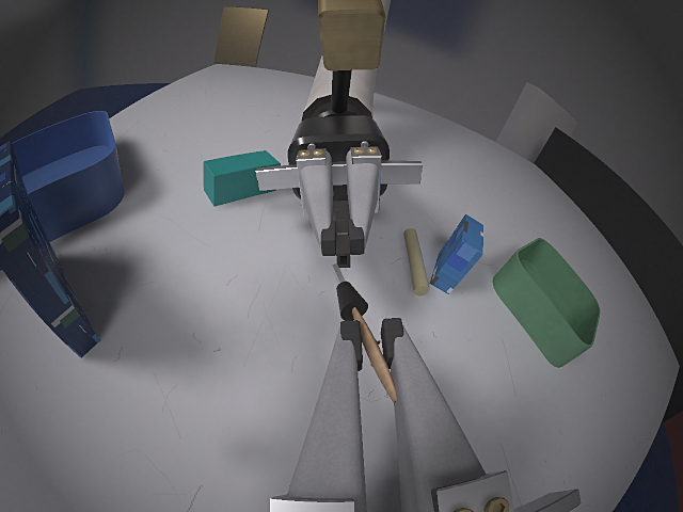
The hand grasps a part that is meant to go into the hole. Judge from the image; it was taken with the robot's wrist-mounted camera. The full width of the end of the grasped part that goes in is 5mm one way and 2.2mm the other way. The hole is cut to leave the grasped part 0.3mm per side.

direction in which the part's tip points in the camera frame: [-0.32, -0.64, 0.69]
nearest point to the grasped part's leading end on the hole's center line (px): (343, 263)
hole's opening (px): (343, 260)
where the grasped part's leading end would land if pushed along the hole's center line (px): (334, 265)
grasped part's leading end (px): (334, 267)
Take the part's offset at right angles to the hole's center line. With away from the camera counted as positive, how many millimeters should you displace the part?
-2.4 mm
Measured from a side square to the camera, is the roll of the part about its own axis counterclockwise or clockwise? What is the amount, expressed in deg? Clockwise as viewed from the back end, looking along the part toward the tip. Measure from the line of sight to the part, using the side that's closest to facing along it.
Hard to tell from this view: somewhere between 25.0° clockwise and 5.0° counterclockwise. I'd look again from closer, or from another side.
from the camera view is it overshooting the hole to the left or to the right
to the left
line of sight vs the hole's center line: 44.0°
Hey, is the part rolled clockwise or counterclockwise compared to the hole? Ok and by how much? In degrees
Unclear from this view: probably between 23.0° clockwise and 7.0° counterclockwise. A closer look or another angle would help.
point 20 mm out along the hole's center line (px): (345, 297)
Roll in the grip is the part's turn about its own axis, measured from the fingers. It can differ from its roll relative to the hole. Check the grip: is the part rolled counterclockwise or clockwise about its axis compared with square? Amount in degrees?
Hard to tell from this view: probably between 14.0° clockwise and 17.0° counterclockwise. I'd look again from closer, or from another side.
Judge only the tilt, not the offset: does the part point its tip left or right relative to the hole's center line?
left
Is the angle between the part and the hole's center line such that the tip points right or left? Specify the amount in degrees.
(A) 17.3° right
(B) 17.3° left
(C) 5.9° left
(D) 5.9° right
B
